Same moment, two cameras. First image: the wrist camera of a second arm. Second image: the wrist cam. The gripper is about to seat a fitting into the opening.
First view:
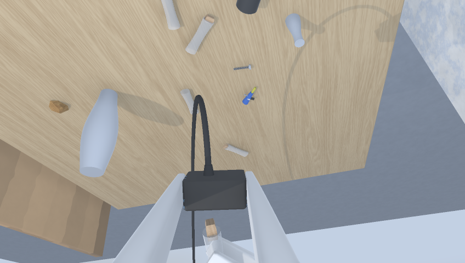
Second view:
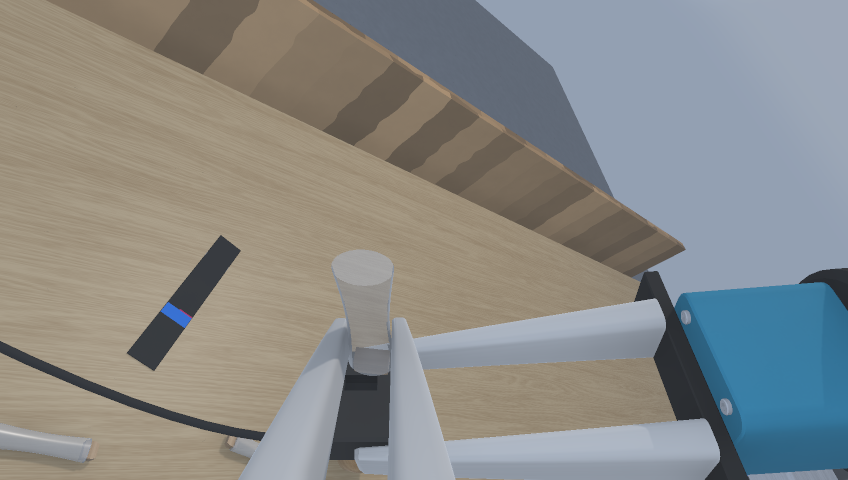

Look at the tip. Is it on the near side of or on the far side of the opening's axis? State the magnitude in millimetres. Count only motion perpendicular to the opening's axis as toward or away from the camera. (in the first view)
4.0 mm to the near side
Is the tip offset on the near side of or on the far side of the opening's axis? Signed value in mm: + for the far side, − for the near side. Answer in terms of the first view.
-4.0
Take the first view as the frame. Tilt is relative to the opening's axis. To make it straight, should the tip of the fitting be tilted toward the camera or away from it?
The tip should be tilted 2.2° away from the camera.
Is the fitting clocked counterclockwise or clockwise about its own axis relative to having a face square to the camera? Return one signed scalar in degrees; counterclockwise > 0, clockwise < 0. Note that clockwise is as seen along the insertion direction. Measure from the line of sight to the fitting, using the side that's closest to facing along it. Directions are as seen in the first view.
-0.1
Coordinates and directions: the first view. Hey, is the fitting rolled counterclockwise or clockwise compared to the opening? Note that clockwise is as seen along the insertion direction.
Clockwise
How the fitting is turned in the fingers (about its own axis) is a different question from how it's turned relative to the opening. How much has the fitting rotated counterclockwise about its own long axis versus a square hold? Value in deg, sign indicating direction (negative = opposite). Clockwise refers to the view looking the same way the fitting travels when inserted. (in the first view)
-7.2
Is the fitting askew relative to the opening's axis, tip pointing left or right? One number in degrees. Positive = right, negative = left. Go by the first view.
-7.5
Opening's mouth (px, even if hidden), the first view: (209, 202)
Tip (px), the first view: (209, 221)
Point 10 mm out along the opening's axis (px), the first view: (210, 218)
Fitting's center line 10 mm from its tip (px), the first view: (212, 238)
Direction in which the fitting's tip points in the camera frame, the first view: [-0.16, -0.98, -0.12]
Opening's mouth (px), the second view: (361, 382)
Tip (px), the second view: (372, 367)
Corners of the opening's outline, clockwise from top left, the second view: (345, 374), (377, 375), (377, 390), (344, 390)
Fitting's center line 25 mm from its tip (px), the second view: (369, 334)
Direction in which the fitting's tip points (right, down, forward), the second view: [-0.03, 0.59, 0.81]
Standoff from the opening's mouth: 10.3 mm
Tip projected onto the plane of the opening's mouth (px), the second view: (372, 382)
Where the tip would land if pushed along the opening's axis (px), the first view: (209, 204)
